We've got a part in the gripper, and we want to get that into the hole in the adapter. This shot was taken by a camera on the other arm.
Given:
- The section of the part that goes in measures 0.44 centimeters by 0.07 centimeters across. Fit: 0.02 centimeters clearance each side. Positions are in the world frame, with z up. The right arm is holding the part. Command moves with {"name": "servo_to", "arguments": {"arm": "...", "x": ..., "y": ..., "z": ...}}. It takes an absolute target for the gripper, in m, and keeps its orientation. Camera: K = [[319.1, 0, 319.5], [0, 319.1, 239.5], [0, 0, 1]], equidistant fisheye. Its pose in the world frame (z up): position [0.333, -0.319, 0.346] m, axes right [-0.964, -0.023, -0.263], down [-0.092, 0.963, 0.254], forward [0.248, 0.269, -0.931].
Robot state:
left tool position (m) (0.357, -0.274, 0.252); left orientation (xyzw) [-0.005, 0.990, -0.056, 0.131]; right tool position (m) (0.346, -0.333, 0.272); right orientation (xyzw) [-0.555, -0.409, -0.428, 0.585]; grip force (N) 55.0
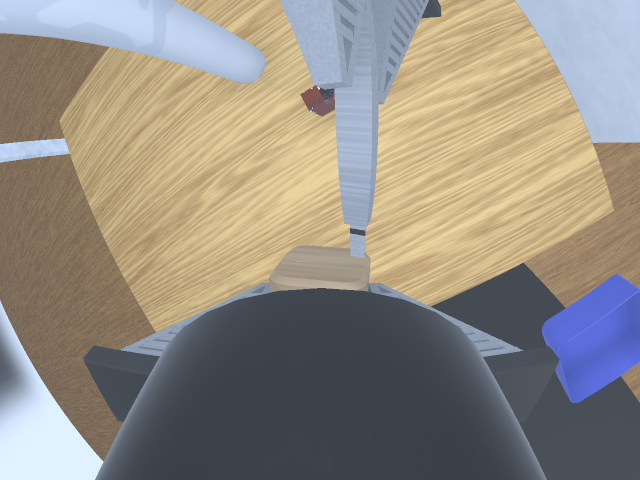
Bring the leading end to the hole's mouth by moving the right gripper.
{"name": "servo_to", "arguments": {"arm": "right", "x": 0.363, "y": -0.330, "z": 0.275}}
